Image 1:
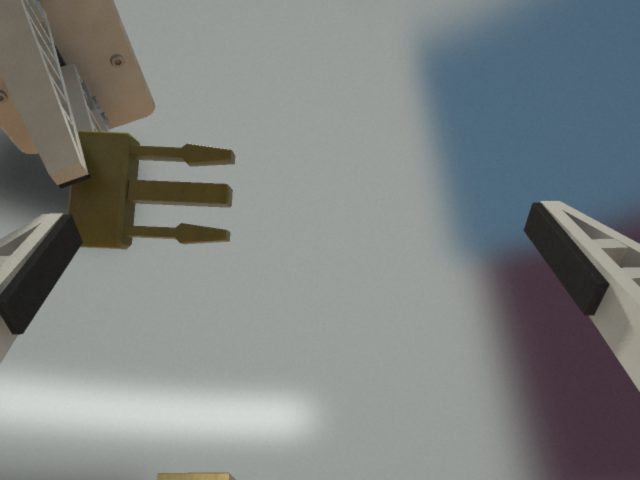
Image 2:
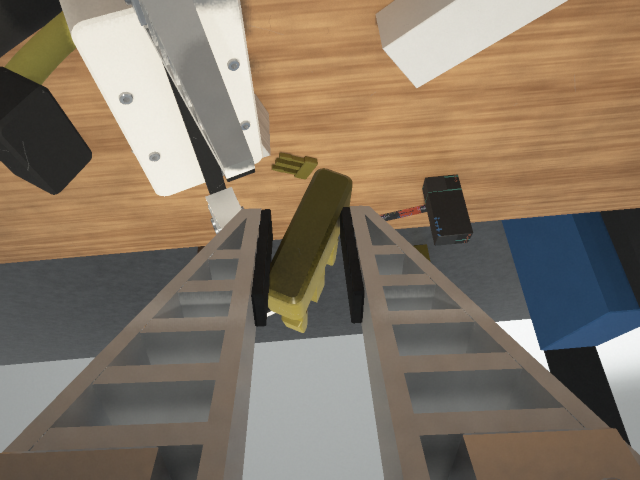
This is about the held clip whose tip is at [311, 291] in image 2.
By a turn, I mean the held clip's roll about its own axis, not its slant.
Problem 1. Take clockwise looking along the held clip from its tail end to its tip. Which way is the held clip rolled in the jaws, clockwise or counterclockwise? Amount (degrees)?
Clockwise, 24°

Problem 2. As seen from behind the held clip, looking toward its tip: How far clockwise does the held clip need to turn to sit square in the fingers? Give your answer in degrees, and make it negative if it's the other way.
-24

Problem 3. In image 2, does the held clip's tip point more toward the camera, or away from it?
Away

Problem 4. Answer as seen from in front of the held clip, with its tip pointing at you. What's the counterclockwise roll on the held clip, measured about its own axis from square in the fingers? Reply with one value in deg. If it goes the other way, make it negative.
24

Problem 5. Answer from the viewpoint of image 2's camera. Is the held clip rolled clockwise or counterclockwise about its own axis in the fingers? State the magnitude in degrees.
Clockwise, 24°
